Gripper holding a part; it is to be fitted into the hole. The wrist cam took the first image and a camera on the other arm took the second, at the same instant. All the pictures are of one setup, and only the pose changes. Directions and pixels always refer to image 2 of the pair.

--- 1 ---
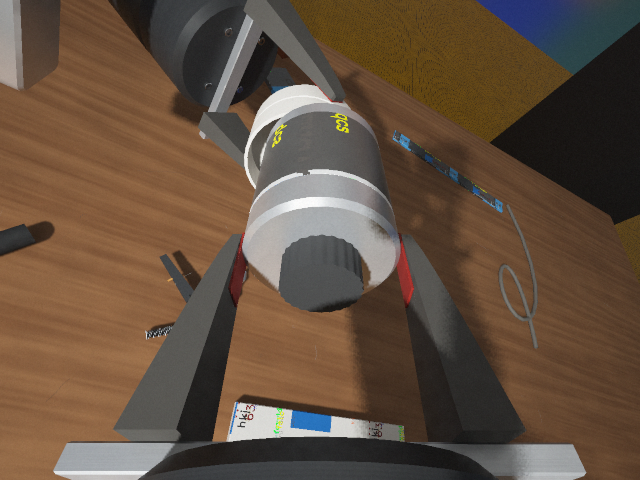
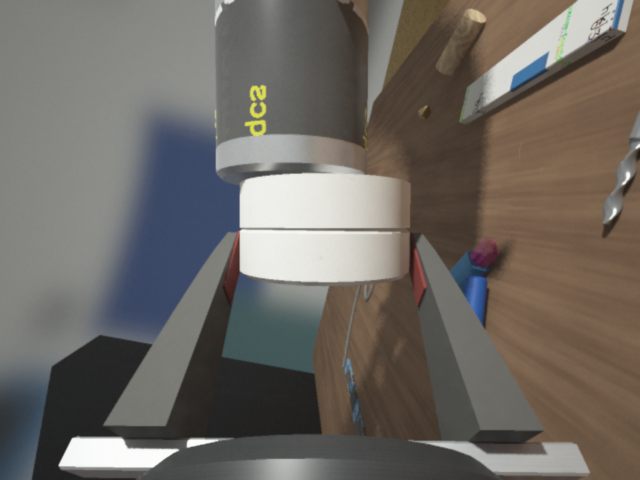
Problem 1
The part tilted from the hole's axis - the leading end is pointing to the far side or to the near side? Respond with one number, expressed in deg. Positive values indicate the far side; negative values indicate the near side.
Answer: 0
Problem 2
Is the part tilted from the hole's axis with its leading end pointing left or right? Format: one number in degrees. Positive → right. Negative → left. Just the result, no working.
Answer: 0
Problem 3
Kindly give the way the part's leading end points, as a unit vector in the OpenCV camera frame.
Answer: [0.00, 1.00, 0.04]

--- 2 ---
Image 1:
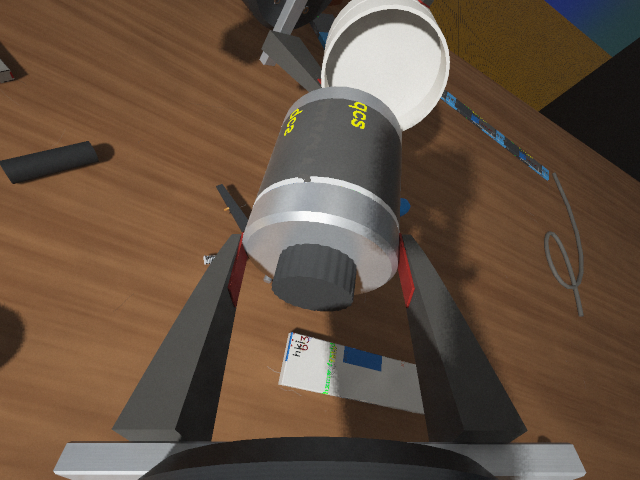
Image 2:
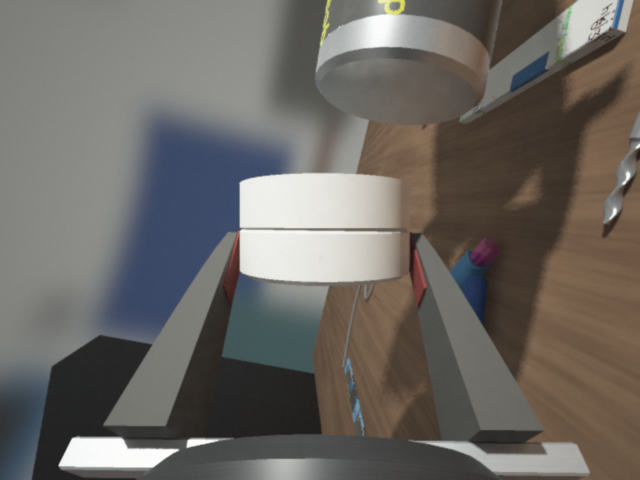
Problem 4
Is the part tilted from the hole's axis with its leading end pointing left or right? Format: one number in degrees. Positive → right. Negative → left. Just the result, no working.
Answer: -9
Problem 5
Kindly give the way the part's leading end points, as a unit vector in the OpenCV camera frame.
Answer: [-0.16, 0.99, 0.05]

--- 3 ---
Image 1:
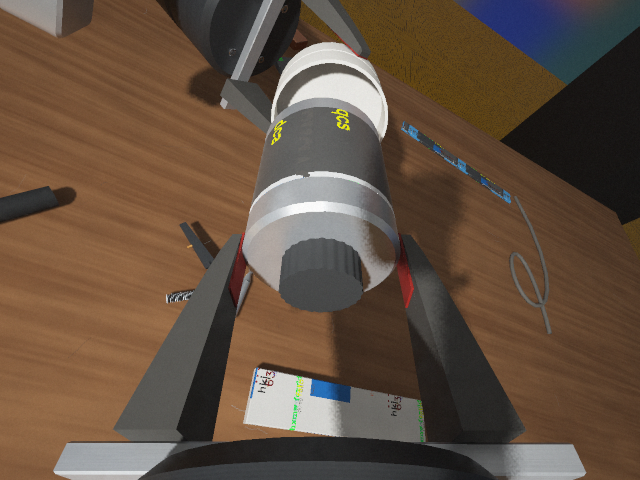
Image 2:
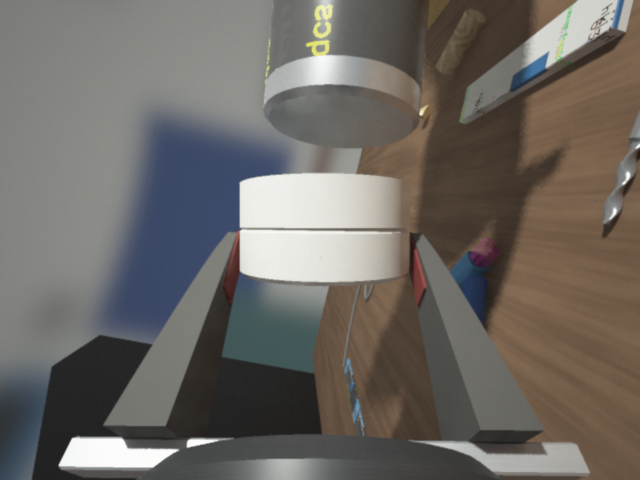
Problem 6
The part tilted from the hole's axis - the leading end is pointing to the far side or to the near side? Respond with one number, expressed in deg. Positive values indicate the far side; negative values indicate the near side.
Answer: -3
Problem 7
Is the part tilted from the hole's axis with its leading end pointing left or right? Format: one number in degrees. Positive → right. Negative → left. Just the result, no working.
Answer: -4
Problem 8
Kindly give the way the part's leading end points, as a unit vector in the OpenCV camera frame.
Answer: [-0.08, 1.00, -0.01]

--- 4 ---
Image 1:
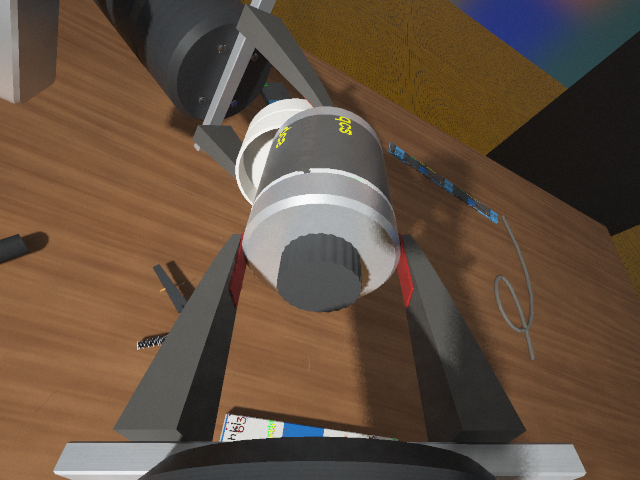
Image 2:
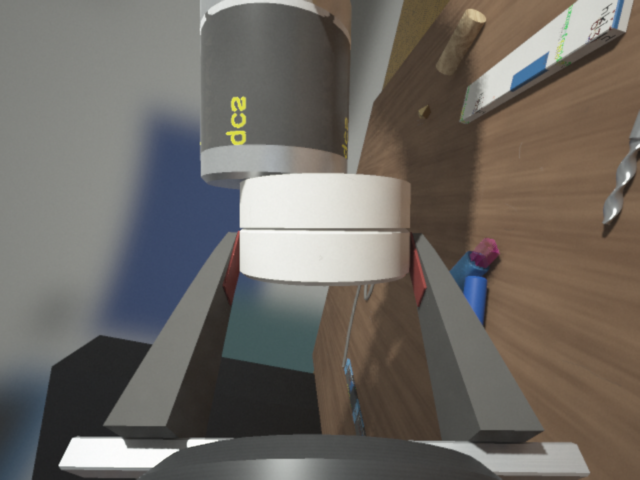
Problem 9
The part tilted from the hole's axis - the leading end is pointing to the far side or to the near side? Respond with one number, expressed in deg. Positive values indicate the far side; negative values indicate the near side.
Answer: +2
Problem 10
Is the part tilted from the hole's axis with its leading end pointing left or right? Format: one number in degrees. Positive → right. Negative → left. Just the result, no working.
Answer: -1
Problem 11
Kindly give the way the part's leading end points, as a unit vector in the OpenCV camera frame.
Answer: [-0.02, 1.00, 0.07]

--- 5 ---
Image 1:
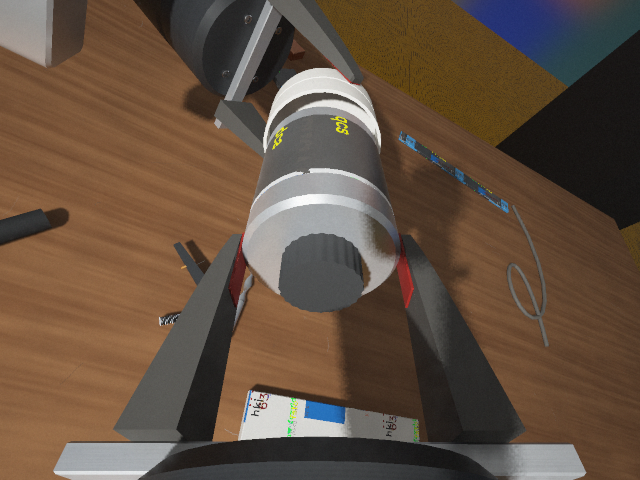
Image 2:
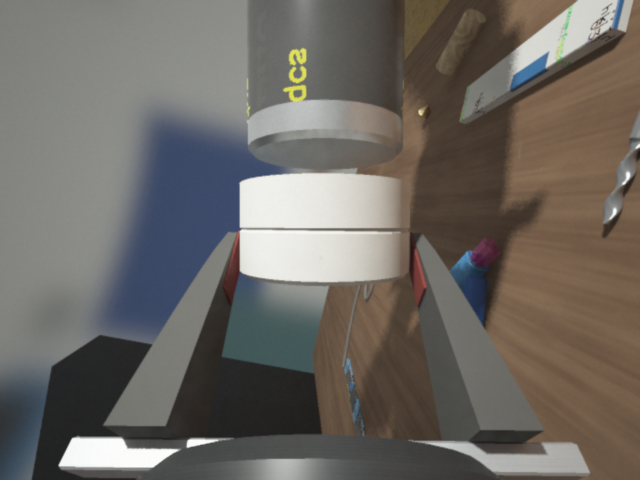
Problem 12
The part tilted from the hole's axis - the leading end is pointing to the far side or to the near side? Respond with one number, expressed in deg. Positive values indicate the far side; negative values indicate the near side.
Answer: 0
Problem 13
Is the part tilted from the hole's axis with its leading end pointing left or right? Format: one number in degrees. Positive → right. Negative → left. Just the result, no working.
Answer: 0
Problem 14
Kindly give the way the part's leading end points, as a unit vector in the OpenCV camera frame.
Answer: [0.00, 1.00, 0.04]
